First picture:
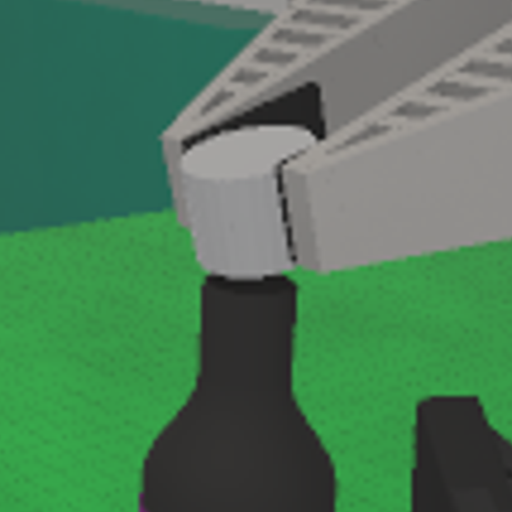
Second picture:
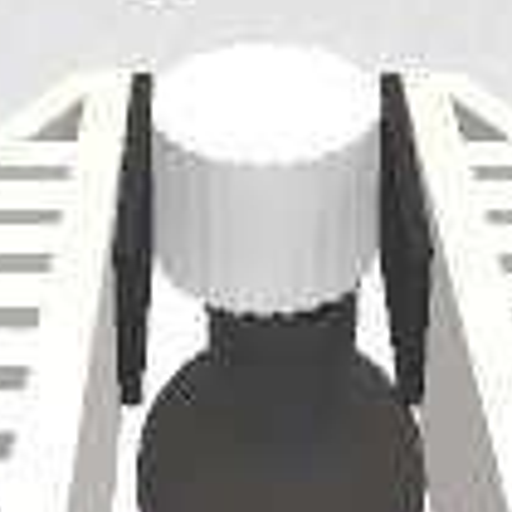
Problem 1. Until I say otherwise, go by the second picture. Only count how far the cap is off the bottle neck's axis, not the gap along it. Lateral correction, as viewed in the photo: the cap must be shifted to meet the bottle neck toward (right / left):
Right
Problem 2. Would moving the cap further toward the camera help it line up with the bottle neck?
No
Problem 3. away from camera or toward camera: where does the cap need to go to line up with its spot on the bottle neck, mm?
away from camera, 0.8 mm
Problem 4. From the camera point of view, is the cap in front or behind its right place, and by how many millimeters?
In front, 0.8 mm
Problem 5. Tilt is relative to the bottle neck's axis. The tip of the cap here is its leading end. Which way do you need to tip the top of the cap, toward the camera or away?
toward
